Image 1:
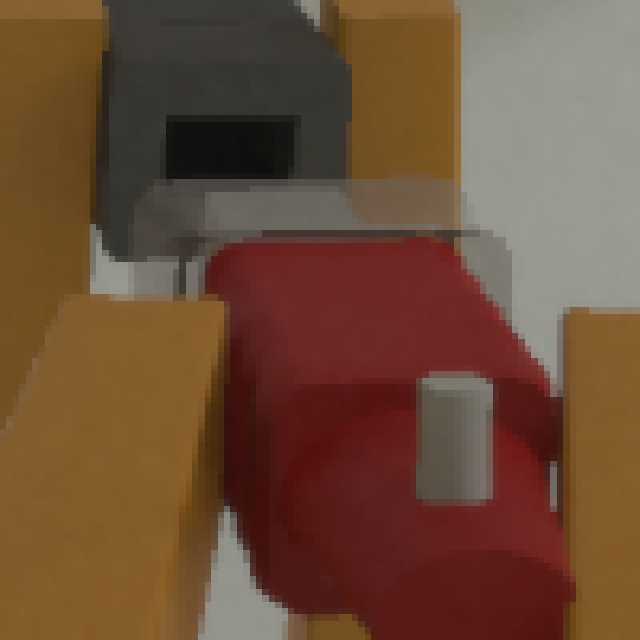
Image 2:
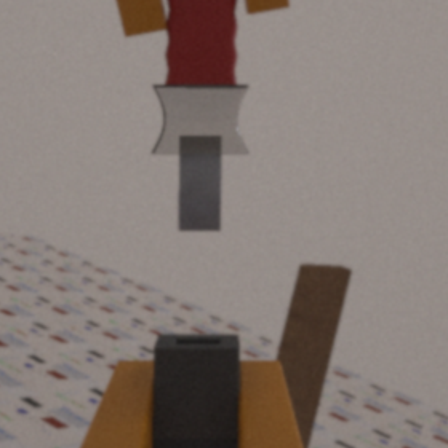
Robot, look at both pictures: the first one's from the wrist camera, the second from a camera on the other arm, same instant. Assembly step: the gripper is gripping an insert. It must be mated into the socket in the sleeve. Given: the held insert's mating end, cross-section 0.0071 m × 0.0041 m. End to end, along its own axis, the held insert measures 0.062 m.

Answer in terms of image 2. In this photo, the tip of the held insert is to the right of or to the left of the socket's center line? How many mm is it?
0 mm

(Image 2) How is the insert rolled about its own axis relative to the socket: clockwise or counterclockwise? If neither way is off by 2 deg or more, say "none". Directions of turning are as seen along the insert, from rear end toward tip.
none

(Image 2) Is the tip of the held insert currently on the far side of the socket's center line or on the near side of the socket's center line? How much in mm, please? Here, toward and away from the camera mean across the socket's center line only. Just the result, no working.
0 mm

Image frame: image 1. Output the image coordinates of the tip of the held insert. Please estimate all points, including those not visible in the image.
(269, 229)

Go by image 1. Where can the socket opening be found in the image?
(229, 159)

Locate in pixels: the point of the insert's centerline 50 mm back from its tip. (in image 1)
(422, 514)

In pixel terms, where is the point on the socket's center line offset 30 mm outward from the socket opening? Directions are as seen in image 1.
(297, 281)

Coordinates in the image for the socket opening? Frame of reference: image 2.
(197, 340)

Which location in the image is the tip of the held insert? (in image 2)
(199, 230)

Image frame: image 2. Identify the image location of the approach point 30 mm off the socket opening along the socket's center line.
(200, 158)

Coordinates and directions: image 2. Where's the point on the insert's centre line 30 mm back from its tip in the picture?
(201, 54)

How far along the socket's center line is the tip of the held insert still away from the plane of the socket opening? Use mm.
18 mm

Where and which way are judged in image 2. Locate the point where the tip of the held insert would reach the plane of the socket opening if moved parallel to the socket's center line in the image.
(198, 341)

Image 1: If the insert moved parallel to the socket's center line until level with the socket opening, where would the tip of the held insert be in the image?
(230, 160)

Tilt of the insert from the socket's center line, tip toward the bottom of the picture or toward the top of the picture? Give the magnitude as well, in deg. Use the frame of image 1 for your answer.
Up, 0.1 deg
